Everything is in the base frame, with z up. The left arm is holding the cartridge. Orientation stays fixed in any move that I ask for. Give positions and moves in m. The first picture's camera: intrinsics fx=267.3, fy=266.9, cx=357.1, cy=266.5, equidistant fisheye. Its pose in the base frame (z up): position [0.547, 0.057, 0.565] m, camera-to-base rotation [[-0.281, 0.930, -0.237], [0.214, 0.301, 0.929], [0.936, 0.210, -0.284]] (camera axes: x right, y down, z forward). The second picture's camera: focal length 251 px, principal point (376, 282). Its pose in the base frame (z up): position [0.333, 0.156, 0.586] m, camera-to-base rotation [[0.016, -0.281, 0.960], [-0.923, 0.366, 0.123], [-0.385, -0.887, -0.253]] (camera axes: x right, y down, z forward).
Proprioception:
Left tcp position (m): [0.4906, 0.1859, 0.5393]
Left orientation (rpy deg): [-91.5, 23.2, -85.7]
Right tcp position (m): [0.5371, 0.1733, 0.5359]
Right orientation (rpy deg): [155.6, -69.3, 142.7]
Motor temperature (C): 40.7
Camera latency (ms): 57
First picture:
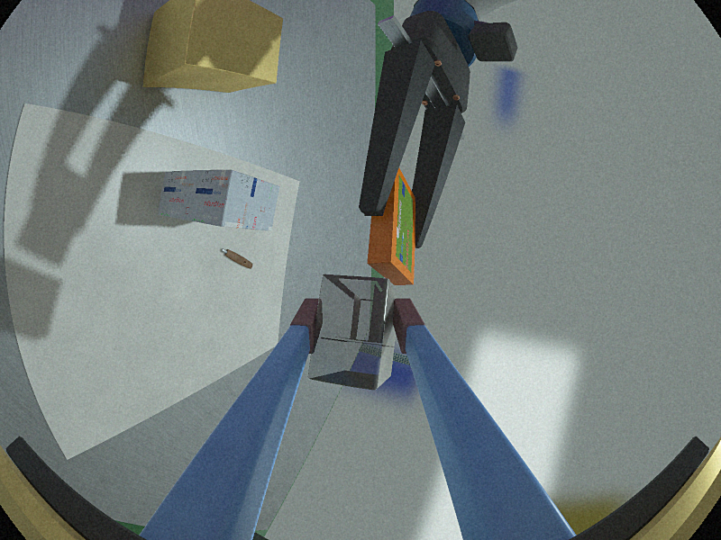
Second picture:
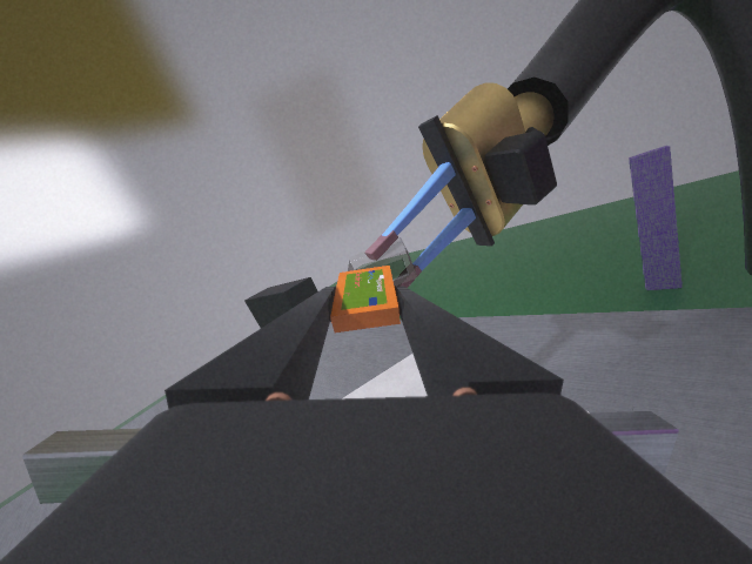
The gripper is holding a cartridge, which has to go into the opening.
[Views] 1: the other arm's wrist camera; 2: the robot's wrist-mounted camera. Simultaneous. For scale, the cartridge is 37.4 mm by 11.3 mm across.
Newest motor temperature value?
40.7 C
